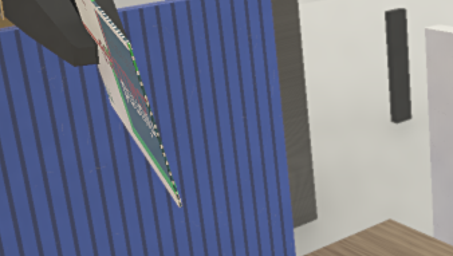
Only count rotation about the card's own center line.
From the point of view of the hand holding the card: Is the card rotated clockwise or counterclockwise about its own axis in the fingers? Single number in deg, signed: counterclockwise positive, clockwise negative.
-12

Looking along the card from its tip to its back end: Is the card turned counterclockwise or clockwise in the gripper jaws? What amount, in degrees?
counterclockwise, 12°

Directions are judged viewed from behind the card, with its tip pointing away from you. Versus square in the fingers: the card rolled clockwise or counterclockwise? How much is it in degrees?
clockwise, 12°

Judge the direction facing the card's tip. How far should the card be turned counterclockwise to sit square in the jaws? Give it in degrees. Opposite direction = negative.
-12
